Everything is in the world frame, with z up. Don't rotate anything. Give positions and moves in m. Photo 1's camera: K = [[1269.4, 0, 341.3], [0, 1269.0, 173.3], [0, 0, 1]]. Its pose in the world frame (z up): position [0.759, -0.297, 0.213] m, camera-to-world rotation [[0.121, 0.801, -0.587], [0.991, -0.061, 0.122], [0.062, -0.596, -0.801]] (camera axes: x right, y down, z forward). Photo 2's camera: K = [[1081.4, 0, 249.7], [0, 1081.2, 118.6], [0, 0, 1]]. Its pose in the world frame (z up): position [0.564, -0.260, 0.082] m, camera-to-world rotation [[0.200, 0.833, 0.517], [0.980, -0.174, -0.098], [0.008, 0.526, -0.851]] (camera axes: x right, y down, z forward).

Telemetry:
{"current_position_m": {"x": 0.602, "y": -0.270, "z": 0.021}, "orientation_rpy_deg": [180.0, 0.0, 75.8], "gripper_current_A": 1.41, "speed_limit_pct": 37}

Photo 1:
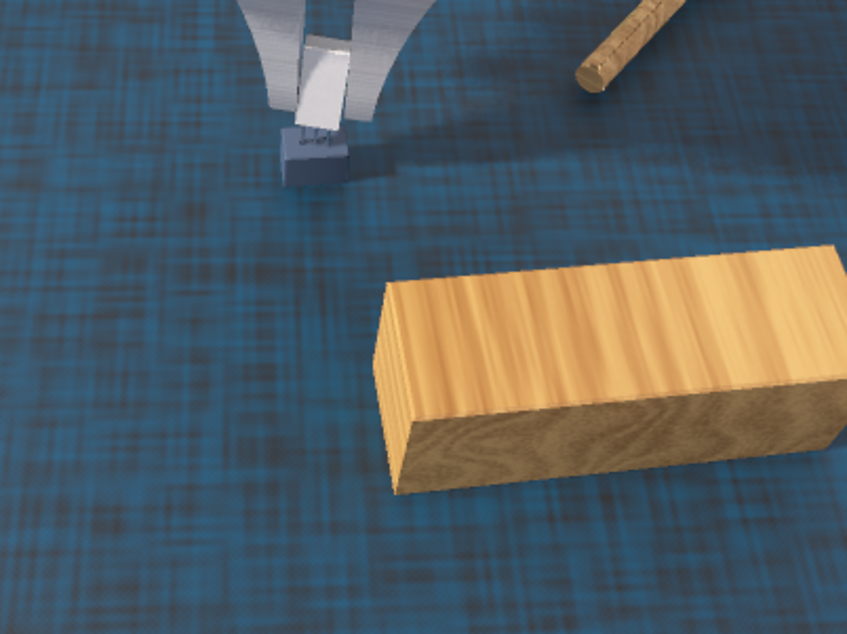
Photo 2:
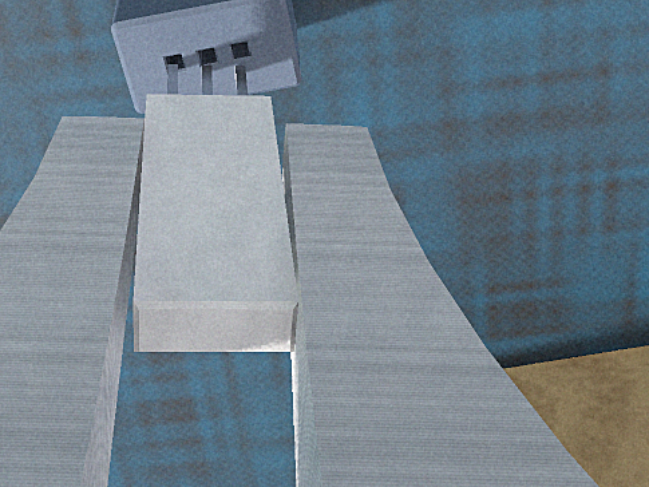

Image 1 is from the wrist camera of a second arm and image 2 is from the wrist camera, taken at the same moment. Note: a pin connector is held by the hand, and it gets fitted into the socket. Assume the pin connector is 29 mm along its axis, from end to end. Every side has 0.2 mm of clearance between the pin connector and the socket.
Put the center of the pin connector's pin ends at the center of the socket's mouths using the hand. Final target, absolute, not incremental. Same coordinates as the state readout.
{"x": 0.601, "y": -0.270, "z": 0.021}
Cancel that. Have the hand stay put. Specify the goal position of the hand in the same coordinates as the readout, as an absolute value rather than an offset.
{"x": 0.602, "y": -0.270, "z": 0.021}
